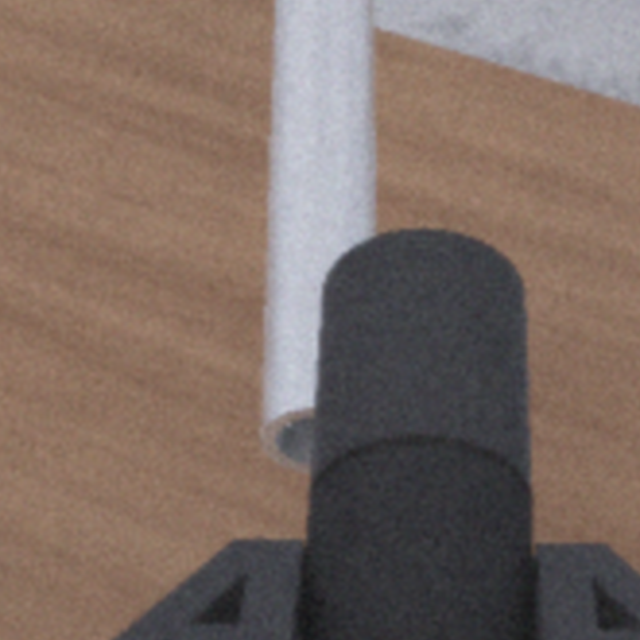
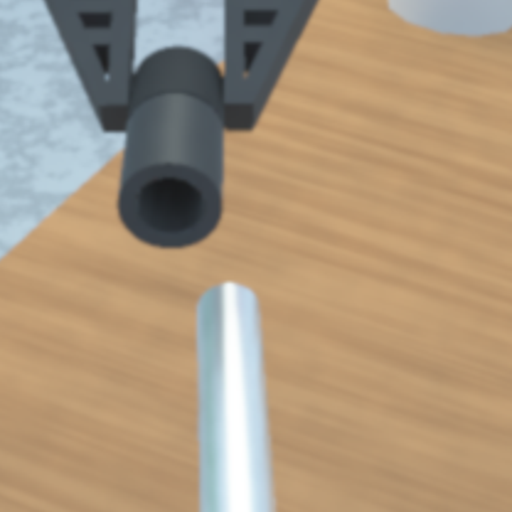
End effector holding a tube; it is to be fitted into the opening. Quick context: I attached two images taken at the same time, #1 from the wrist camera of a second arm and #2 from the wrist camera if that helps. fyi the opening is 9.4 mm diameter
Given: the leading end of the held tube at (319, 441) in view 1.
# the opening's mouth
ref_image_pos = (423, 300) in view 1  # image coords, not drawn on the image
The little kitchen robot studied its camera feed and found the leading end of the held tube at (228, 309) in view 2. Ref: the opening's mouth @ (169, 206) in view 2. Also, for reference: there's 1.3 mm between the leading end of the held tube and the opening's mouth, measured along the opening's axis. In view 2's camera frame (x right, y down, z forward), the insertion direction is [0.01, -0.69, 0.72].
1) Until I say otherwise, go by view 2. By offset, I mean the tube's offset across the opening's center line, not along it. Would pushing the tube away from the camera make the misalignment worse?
Yes
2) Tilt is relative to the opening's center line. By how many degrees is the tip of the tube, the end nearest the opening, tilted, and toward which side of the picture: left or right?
2° to the left
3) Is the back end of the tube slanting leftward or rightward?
It slants rightward.
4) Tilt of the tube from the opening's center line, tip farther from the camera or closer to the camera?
farther
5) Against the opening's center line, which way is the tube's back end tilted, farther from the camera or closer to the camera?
closer
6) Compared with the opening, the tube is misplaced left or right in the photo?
Right
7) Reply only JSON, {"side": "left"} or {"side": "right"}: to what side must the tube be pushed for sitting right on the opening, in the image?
{"side": "left"}
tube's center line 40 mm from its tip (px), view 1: (323, 72)
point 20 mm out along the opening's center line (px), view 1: (425, 114)
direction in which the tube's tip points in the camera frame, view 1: [0.01, 0.68, -0.73]
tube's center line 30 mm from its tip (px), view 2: (234, 442)
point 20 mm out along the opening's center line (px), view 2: (163, 298)
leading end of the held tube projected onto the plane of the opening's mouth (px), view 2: (228, 304)
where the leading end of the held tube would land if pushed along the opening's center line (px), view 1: (318, 454)
